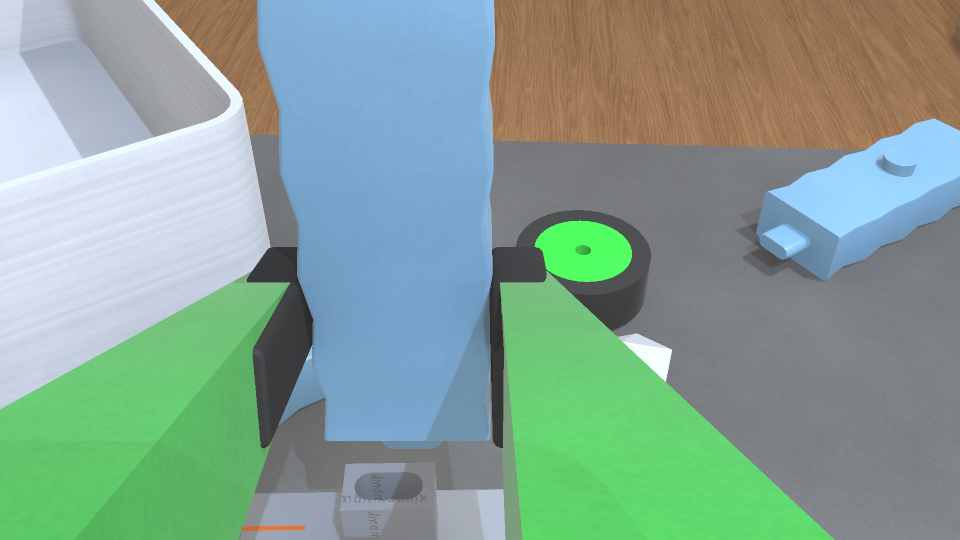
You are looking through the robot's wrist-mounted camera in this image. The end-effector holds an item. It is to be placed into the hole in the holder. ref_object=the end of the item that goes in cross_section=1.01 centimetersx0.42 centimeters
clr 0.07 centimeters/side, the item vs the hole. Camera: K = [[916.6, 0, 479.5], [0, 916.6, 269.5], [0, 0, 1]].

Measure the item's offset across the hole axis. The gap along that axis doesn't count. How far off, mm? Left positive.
-4.7 mm
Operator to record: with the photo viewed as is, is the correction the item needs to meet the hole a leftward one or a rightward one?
Leftward
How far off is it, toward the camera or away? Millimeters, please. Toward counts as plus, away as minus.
-2.1 mm
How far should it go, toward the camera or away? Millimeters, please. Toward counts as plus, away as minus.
+2.1 mm
